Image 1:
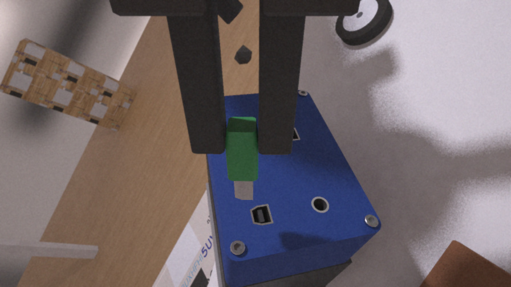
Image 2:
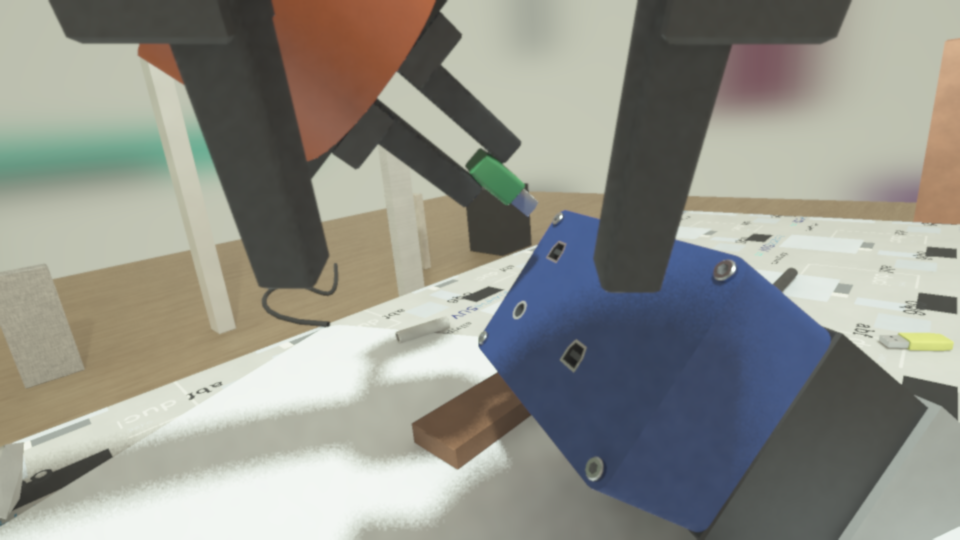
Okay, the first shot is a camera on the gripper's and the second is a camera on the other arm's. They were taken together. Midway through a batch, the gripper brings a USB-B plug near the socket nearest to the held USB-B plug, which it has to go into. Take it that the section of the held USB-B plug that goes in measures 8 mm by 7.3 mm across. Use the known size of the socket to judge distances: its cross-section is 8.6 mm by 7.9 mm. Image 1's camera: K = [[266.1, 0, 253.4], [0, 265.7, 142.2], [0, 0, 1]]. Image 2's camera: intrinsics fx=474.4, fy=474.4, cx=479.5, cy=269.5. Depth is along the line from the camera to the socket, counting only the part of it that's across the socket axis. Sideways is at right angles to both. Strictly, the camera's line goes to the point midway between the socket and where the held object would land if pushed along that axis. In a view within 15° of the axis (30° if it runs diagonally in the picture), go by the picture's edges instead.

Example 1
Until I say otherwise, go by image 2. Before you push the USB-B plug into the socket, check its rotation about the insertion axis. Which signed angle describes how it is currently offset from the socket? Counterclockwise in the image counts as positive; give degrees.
-15°

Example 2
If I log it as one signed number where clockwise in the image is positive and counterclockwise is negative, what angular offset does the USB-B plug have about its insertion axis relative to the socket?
15°

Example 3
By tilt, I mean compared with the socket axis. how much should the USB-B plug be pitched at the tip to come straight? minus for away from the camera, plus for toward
+12°
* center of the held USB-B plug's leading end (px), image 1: x=244, y=192
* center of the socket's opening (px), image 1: x=261, y=215
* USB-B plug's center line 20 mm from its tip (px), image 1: x=242, y=155
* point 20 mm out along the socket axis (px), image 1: x=265, y=194
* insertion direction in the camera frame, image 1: [-0.08, 0.66, 0.75]
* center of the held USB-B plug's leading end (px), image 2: x=530, y=206
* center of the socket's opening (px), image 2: x=556, y=251
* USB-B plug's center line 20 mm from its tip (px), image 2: x=499, y=180
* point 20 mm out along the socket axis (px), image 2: x=523, y=228
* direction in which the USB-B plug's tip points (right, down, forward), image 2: [0.68, 0.44, 0.59]
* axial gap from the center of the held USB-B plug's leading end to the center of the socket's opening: 2.31 cm
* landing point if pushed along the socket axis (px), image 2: x=568, y=233
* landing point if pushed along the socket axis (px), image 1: x=241, y=217

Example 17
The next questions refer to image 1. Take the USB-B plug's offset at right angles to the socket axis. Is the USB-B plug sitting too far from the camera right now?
No

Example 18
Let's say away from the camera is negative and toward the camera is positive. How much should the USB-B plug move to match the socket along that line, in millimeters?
-3.0 mm
